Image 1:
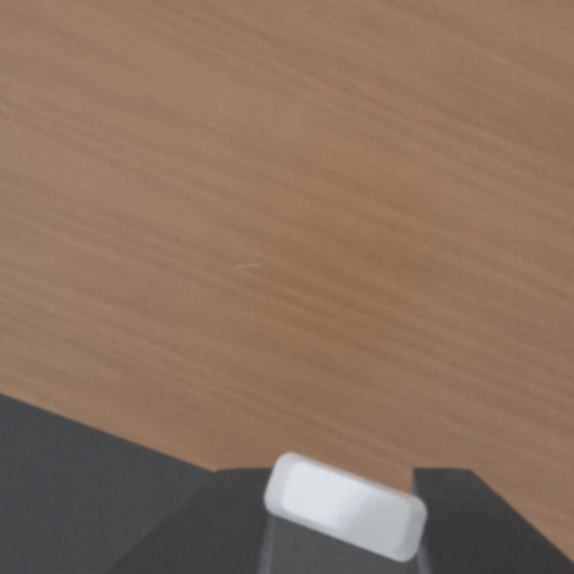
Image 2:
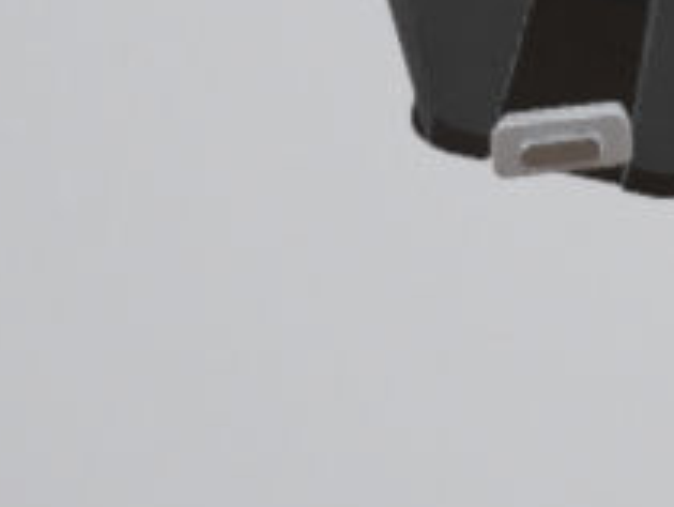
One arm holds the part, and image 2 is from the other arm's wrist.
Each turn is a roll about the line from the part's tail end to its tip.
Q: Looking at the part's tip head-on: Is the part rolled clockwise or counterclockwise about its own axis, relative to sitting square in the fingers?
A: counterclockwise

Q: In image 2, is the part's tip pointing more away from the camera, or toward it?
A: toward

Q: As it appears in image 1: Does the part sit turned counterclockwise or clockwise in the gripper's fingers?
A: clockwise

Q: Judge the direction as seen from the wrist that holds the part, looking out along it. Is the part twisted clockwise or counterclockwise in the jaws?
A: clockwise

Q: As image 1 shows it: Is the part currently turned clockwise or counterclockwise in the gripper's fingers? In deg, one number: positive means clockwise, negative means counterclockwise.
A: 19

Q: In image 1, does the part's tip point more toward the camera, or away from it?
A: away
